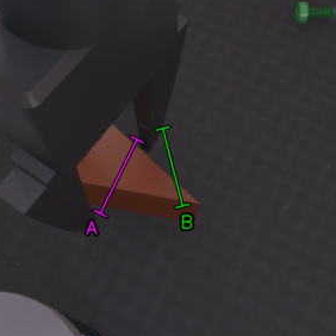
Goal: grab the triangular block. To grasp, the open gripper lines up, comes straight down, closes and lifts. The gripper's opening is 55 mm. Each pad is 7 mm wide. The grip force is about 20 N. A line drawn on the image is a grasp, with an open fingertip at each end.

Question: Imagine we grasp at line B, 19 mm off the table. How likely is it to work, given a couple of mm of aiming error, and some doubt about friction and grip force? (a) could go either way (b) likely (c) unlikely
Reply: c
